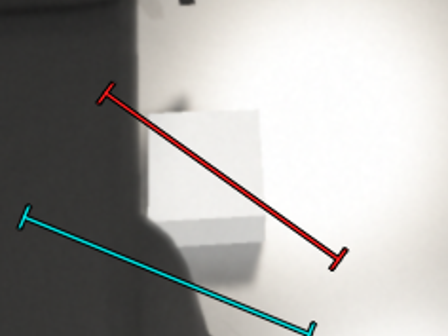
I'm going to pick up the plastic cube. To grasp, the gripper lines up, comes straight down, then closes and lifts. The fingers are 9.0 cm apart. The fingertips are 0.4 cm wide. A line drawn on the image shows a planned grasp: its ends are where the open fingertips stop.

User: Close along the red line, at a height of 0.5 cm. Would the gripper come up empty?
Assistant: Yes
